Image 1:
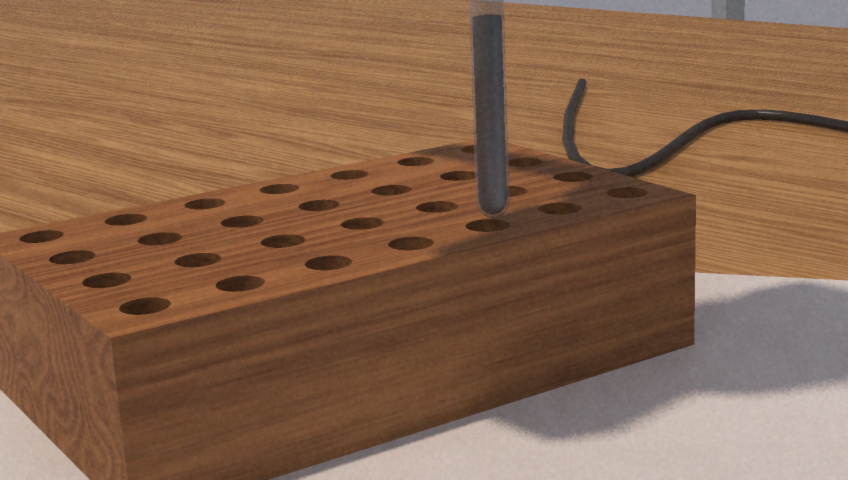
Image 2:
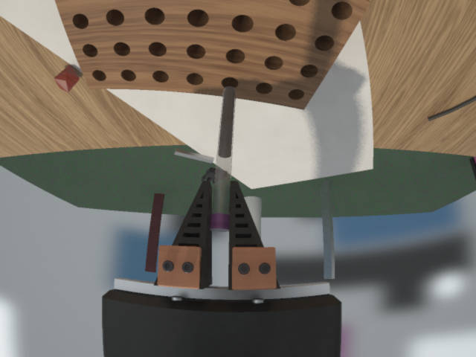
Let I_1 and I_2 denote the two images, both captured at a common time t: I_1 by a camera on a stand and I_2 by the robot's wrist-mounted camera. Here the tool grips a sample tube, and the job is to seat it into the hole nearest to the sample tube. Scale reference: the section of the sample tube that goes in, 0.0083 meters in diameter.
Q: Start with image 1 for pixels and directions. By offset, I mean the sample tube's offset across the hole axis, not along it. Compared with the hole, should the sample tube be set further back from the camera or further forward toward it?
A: Further back
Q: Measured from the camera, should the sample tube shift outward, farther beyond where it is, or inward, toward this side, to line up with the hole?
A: Outward
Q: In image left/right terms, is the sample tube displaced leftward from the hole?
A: No
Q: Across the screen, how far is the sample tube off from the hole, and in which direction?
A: 1.5 mm to the right
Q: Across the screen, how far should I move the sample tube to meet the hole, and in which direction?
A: 1.5 mm to the left
